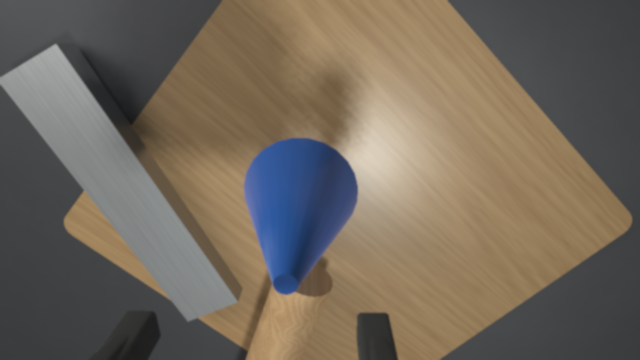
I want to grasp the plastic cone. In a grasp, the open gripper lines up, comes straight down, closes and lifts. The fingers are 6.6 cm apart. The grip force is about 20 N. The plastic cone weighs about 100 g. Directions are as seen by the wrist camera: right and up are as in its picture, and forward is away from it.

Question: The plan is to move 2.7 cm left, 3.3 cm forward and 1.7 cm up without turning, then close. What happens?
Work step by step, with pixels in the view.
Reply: Open fingertips: (129, 253) and (283, 253)
Their height above the table: 6.5 cm
Way in: a finger hits the plastic cone at (283, 273).
Answer: A finger hits the plastic cone on the way in.
